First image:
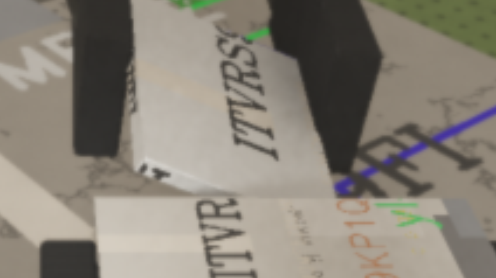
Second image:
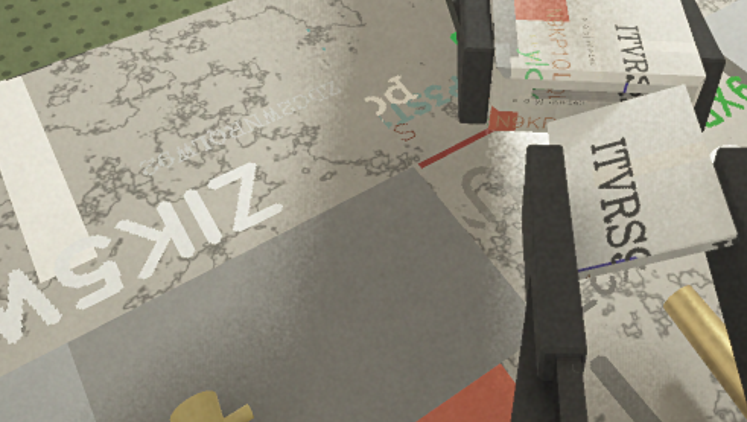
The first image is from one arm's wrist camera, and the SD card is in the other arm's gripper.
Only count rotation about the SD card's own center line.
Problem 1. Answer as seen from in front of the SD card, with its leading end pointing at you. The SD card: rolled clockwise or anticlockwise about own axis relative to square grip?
Clockwise
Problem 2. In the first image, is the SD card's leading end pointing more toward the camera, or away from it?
Toward
